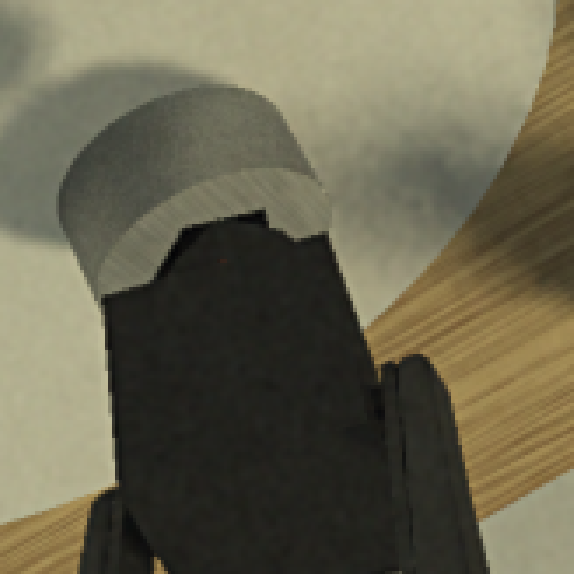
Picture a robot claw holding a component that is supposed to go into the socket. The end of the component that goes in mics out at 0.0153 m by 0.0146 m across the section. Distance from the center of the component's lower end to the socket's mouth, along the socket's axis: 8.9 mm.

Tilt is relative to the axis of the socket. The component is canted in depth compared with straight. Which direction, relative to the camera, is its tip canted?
Away from the camera
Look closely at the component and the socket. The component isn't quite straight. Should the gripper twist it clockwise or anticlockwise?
anticlockwise
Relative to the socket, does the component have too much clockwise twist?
Yes.
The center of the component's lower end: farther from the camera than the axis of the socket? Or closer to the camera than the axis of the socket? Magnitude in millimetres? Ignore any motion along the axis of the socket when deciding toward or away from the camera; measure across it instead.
12.3 mm closer
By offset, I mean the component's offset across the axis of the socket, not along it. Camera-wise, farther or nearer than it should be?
Nearer
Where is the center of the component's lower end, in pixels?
[234, 256]
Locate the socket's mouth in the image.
[216, 256]
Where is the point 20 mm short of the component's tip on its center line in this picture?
[257, 402]
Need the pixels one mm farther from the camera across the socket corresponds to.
4.7
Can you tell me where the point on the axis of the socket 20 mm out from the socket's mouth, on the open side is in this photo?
[287, 395]
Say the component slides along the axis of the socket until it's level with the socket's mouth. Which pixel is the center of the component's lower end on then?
[202, 194]
